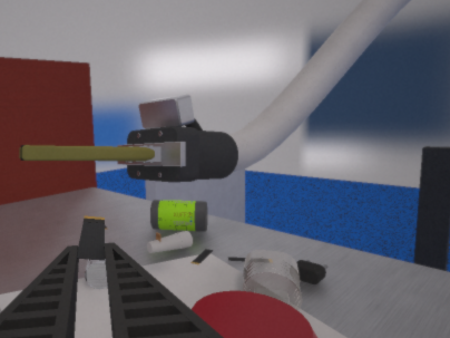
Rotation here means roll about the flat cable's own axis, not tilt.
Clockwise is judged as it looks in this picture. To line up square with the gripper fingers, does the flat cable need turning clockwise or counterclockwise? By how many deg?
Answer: counterclockwise, 8°

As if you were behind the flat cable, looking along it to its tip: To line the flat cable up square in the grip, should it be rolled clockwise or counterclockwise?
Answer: counterclockwise

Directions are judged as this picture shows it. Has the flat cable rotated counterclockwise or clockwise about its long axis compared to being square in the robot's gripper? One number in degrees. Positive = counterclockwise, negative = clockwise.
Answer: -8
